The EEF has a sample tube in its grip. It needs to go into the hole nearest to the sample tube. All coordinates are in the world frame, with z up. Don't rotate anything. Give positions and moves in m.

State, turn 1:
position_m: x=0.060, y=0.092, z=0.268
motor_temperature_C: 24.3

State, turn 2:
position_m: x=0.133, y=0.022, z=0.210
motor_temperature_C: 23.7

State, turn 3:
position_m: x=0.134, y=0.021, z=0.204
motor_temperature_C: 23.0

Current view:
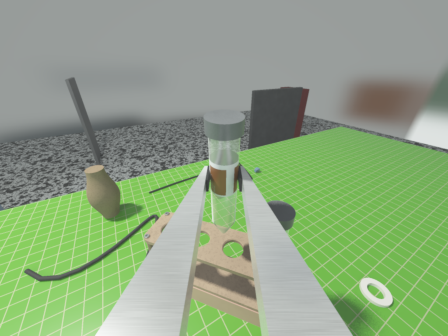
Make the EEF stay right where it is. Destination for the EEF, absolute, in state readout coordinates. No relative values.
x=0.134, y=0.021, z=0.204

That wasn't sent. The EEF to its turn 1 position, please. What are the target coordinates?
x=0.060, y=0.092, z=0.268
